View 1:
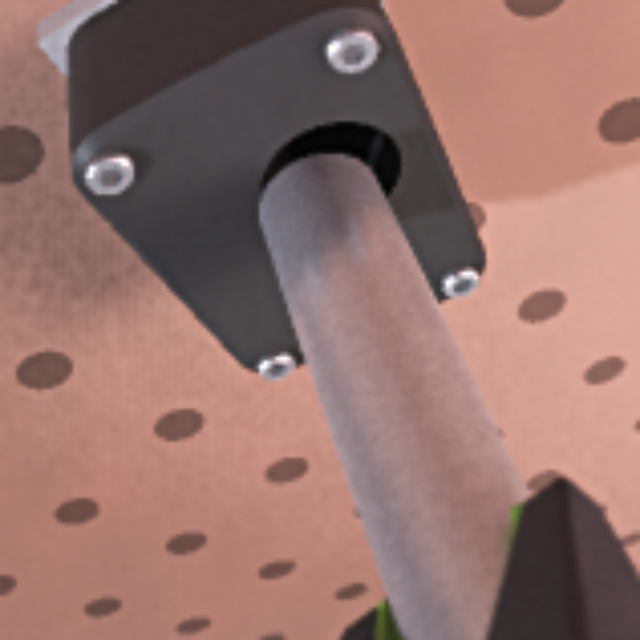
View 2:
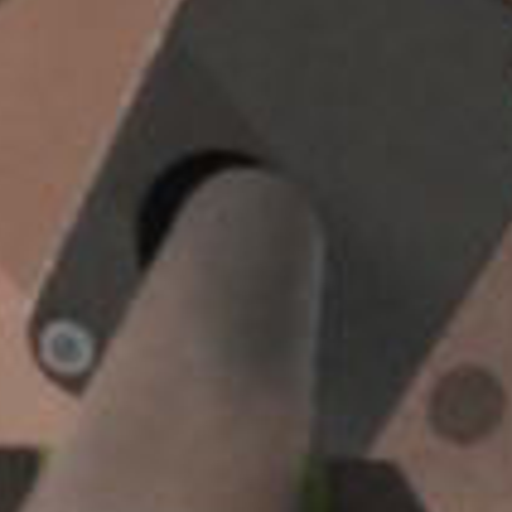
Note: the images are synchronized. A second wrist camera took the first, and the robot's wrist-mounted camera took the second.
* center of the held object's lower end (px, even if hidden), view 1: (317, 198)
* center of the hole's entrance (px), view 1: (332, 177)
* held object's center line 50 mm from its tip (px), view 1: (428, 469)
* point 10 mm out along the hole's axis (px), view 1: (349, 225)
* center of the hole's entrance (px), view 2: (219, 239)
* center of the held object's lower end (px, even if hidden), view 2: (249, 243)
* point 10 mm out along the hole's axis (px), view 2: (220, 255)
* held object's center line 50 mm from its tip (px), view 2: (206, 393)
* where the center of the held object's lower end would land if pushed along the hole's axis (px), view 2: (249, 241)
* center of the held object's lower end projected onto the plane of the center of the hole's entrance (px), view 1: (315, 193)
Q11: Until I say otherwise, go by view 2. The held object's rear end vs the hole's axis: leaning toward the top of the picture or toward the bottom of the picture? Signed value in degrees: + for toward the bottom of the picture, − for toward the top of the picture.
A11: 4
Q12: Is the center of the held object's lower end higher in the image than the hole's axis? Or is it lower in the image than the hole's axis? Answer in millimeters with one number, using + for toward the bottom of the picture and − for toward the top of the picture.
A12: 0
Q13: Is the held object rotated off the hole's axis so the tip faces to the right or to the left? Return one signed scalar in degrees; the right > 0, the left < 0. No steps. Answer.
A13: 6
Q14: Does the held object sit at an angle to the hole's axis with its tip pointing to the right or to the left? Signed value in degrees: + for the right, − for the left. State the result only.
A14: 6
